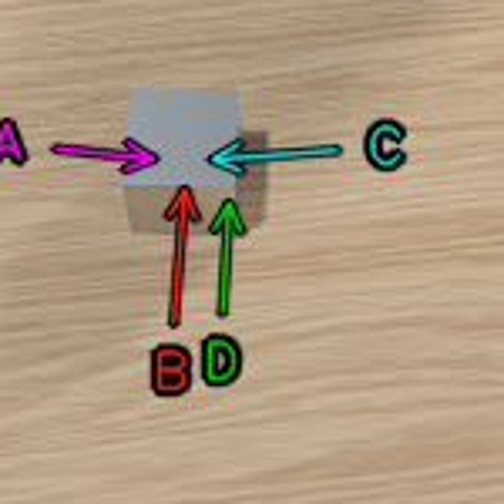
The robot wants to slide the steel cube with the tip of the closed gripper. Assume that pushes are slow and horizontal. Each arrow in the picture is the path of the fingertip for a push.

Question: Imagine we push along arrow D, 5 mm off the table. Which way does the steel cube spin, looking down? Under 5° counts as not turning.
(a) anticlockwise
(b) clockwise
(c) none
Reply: a
